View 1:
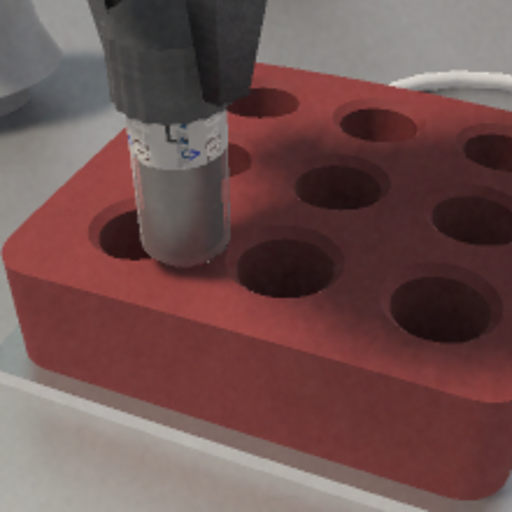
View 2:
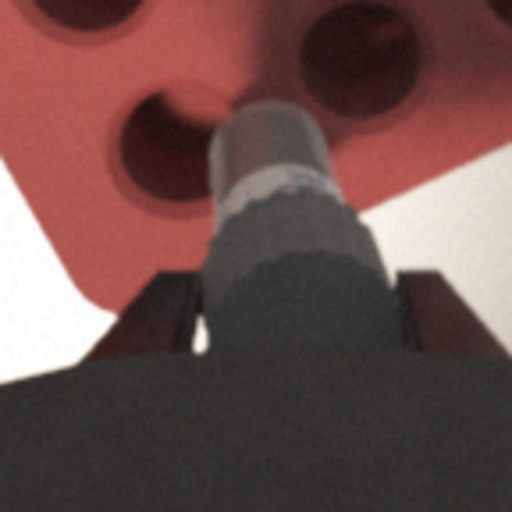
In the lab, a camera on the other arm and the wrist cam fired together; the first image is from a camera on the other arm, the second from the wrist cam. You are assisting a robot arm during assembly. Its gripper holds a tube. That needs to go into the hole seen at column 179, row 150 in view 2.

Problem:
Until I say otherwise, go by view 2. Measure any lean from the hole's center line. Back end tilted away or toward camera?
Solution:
away
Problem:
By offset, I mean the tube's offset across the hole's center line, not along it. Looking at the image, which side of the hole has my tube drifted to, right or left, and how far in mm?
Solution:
Right, 13.4 mm
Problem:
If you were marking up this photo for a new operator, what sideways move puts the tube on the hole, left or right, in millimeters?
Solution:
Left, 13.4 mm
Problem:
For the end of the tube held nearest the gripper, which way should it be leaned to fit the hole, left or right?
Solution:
left
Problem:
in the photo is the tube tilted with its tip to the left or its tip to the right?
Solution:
left
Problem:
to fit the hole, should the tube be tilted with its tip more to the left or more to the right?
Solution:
right
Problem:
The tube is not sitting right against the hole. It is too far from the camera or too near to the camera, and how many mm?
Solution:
Too near to the camera, by 2.8 mm.
